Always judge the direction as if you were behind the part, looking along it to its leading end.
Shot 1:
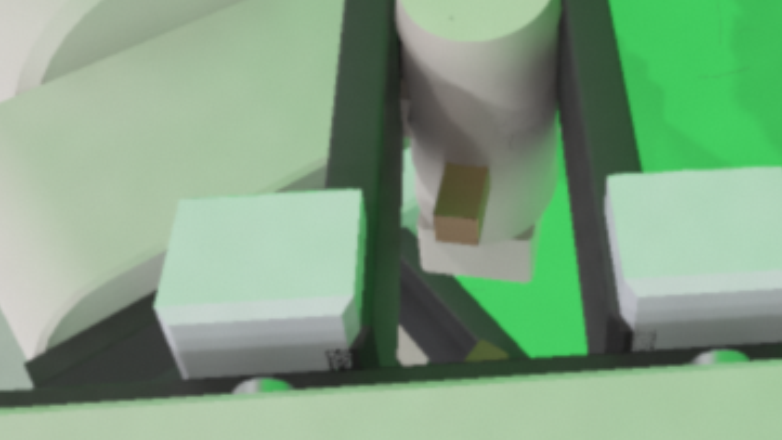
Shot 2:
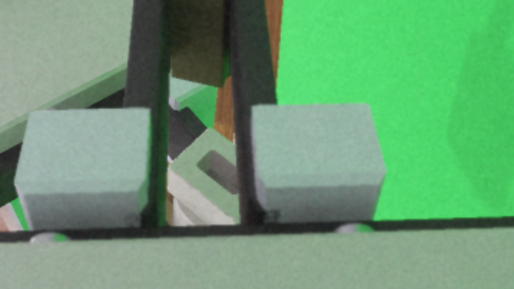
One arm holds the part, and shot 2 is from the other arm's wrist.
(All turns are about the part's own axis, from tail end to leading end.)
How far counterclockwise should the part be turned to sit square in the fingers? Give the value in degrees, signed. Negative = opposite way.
12
